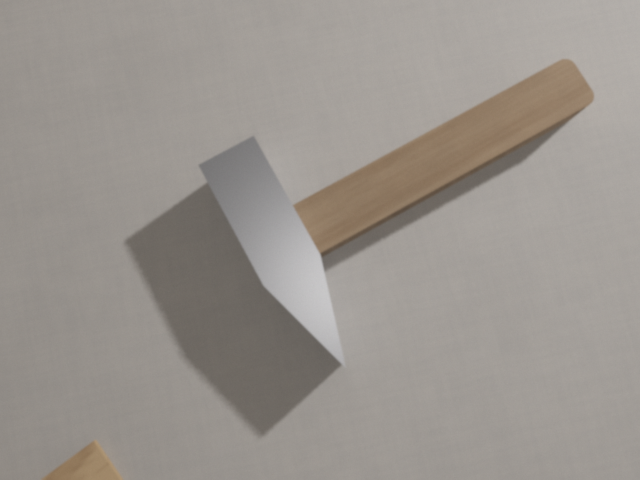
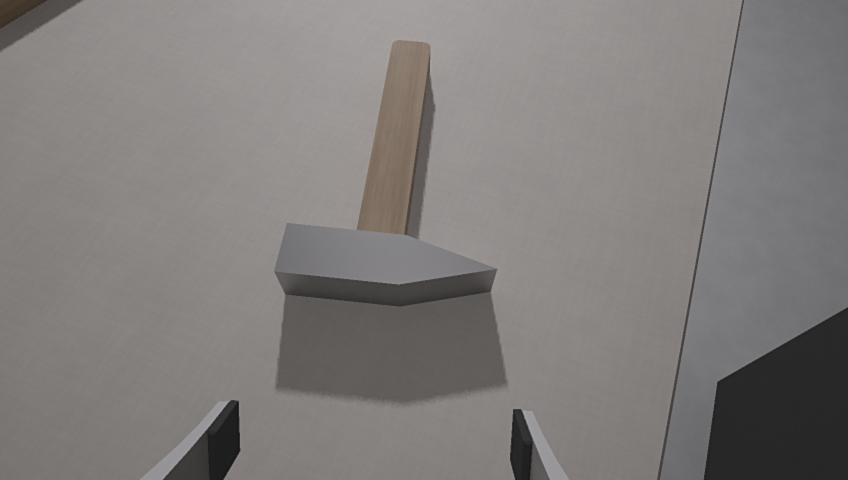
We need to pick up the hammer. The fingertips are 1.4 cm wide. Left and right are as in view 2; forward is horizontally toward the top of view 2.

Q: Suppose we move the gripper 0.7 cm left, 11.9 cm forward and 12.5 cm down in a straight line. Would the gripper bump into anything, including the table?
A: Yes
